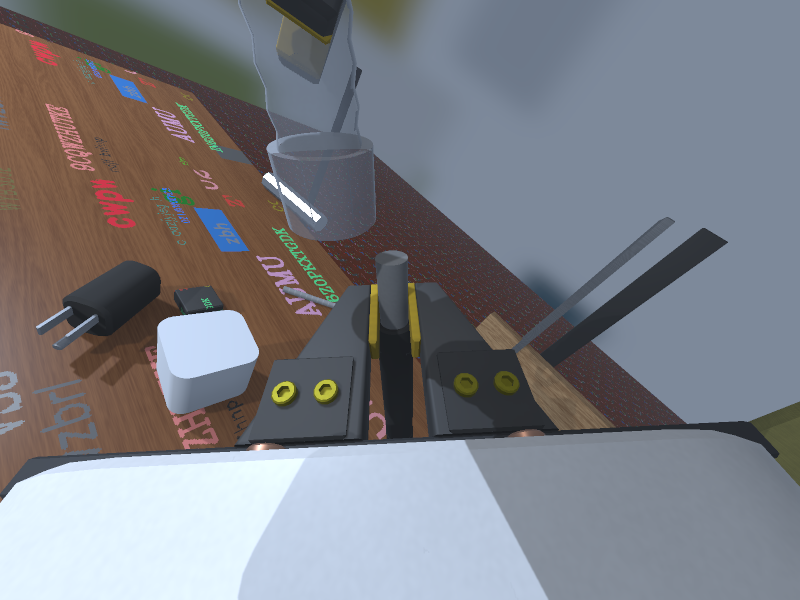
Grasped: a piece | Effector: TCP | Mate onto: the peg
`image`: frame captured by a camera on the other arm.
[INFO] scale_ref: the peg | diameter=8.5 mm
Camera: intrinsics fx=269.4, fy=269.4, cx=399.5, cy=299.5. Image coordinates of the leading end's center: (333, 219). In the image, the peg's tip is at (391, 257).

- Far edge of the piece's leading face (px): (334, 201)
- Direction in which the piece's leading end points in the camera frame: [-0.02, 0.72, 0.69]
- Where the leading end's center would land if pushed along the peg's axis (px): (340, 262)
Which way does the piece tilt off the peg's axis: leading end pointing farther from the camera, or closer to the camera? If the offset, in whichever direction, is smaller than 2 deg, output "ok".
Farther
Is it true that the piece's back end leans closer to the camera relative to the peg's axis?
Yes
